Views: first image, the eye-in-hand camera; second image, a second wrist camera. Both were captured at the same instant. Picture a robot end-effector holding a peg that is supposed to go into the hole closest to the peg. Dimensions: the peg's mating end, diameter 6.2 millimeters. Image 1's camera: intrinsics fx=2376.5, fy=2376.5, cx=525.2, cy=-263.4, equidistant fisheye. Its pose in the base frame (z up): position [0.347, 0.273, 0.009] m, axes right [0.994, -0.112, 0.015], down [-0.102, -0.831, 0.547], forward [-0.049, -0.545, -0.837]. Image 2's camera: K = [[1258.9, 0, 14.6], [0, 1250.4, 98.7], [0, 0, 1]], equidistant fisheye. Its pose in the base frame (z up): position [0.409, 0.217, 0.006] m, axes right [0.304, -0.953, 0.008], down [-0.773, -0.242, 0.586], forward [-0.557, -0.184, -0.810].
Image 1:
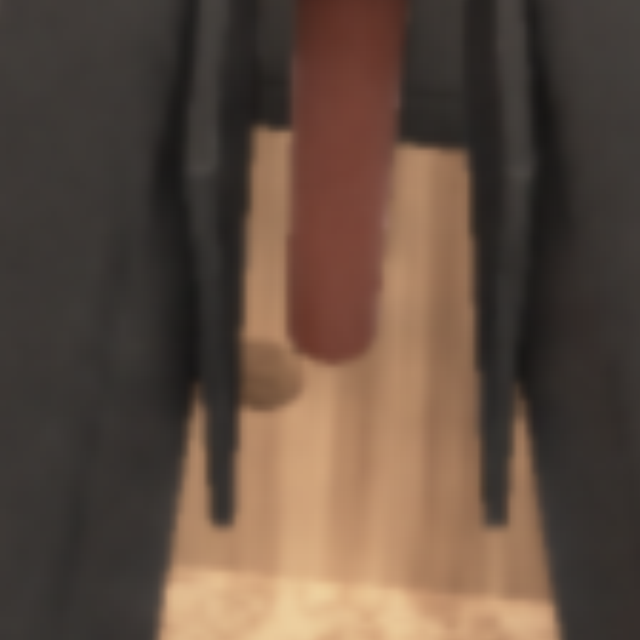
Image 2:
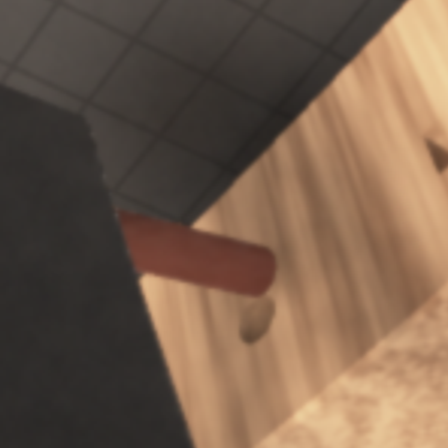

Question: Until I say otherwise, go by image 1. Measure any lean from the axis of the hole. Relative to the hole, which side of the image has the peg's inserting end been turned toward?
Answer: Right
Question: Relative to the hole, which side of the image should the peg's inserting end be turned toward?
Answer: Left
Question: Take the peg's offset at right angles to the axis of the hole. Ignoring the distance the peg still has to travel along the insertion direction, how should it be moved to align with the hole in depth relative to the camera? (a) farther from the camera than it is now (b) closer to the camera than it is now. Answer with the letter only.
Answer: b
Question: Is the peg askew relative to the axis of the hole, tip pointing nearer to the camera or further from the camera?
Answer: Further
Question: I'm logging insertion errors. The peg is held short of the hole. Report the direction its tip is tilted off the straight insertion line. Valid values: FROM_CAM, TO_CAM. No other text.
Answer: FROM_CAM
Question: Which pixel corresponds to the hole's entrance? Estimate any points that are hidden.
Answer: [258, 374]
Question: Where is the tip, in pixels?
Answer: [331, 323]
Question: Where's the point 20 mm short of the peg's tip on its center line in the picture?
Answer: [341, 159]
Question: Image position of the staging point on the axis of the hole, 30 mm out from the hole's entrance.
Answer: [304, 39]
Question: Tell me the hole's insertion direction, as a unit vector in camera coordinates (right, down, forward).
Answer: [-0.16, 0.83, 0.54]
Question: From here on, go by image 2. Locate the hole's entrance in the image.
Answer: [257, 318]
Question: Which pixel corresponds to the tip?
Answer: [258, 271]
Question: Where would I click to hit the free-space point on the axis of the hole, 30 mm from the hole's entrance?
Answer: [47, 217]
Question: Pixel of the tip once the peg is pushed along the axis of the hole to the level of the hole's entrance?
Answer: [278, 281]
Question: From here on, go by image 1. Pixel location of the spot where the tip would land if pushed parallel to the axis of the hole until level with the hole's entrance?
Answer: [326, 354]
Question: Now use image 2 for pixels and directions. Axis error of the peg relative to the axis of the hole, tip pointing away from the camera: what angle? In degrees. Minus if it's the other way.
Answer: 9
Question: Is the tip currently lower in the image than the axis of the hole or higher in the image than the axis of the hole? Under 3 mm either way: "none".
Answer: Higher
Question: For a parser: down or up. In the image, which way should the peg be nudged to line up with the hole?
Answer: down
